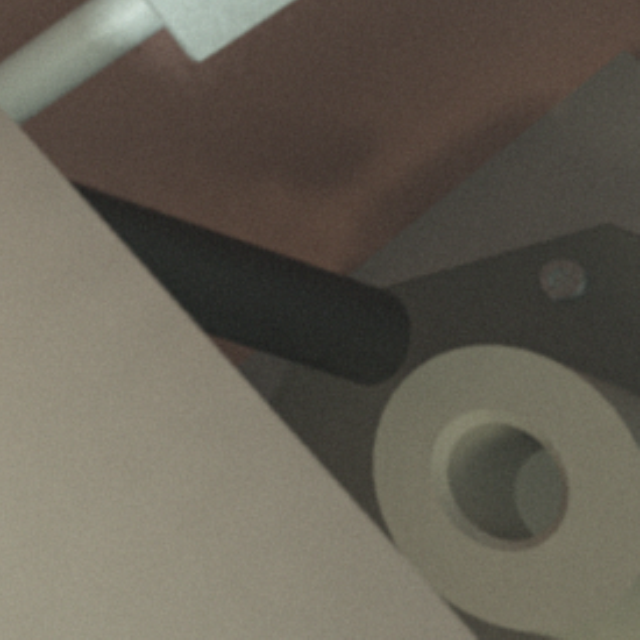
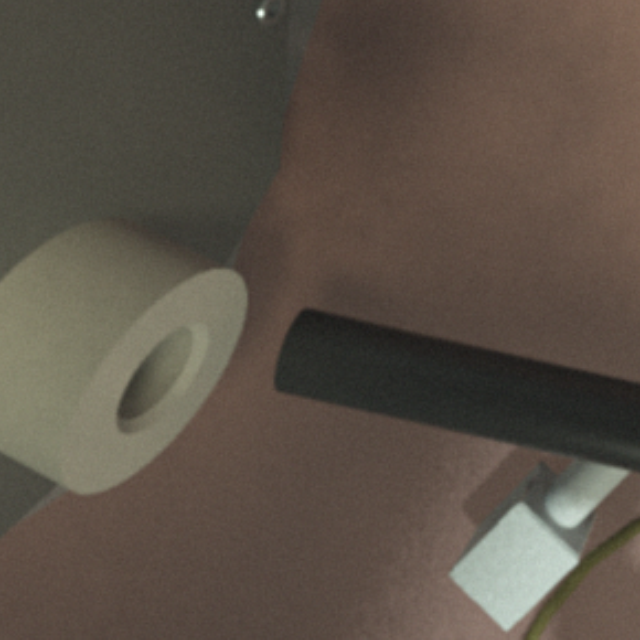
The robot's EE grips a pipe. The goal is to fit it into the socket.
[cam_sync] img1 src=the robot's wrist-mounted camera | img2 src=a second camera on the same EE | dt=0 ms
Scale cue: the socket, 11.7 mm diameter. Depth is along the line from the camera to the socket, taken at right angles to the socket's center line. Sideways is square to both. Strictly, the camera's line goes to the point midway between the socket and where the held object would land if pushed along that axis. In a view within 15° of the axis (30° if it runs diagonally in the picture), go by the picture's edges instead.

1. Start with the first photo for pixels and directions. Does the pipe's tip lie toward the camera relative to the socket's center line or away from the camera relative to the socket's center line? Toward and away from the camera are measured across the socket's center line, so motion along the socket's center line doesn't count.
Away
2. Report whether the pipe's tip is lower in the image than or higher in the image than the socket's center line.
Higher
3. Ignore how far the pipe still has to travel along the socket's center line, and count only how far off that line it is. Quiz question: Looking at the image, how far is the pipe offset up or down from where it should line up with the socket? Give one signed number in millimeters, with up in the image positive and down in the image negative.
+10.4 mm
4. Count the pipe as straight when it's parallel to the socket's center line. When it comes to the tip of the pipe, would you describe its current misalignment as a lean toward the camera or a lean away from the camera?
Toward
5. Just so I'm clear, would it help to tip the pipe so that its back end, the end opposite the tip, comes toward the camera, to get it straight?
Yes
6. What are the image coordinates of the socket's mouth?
x=495, y=478
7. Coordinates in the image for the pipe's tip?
x=372, y=336
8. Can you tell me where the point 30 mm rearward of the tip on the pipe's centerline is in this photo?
x=149, y=261
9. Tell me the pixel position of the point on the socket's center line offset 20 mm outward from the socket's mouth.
x=373, y=440
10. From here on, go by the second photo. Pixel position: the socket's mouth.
x=164, y=377
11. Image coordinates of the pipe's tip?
x=293, y=349
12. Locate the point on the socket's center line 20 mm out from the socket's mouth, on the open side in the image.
x=308, y=451
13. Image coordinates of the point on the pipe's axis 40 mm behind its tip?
x=576, y=413
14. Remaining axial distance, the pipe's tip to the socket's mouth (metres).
0.0070 m
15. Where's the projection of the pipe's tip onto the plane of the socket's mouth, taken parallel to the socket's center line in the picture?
x=250, y=327
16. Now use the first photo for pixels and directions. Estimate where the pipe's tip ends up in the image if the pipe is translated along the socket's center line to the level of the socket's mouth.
x=409, y=350
